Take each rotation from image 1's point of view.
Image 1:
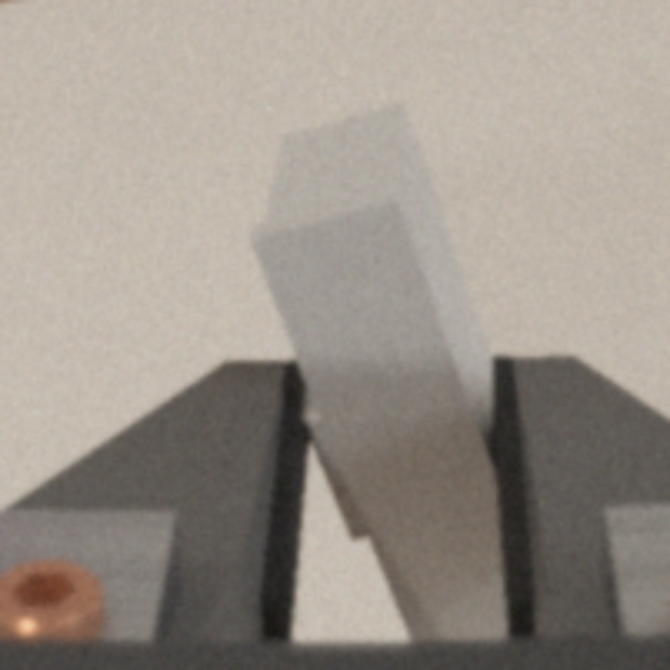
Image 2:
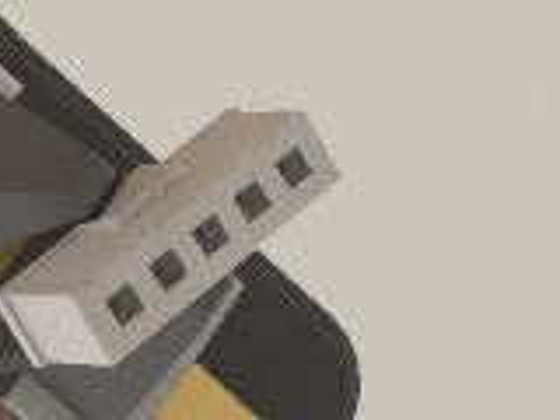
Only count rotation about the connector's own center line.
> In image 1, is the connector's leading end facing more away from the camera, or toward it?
away

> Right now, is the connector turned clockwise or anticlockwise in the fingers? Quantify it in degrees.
16.5 deg anticlockwise

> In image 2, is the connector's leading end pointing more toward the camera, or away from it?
toward

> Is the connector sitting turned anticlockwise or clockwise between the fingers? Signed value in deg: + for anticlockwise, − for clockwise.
16.5
